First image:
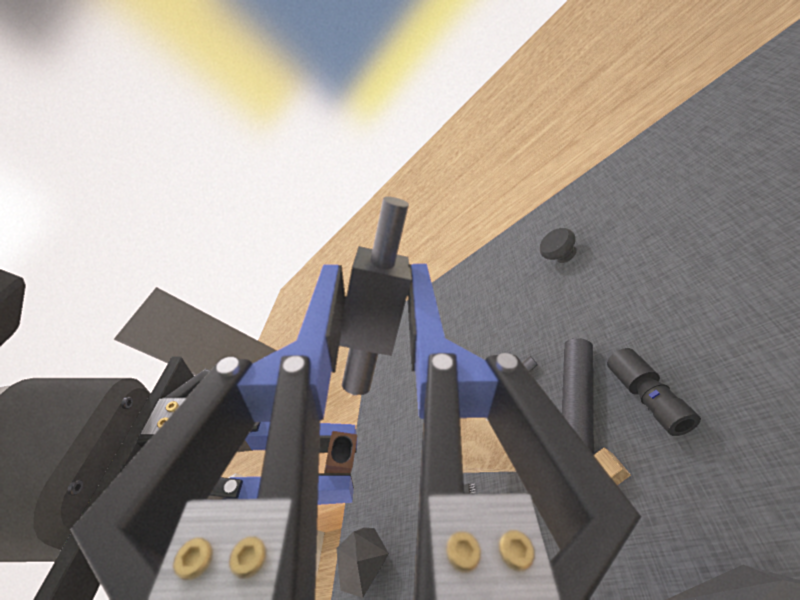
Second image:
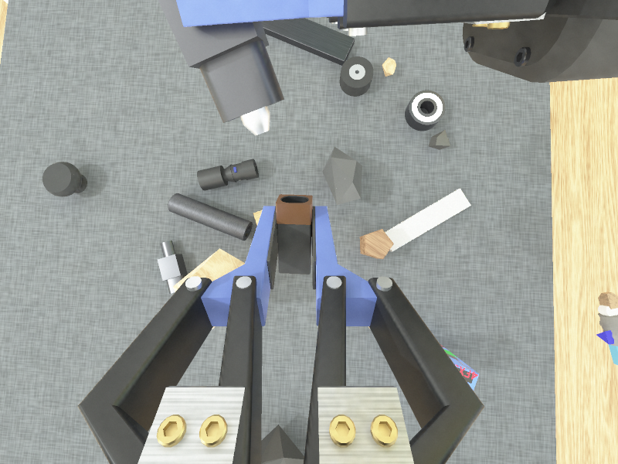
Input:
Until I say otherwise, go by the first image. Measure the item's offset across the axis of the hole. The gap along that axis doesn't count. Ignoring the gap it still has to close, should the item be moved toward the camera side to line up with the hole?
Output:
Yes
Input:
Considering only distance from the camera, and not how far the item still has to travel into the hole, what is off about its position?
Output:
It is too far from the camera
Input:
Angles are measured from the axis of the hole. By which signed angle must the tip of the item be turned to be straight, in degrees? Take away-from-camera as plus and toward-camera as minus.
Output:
+20°
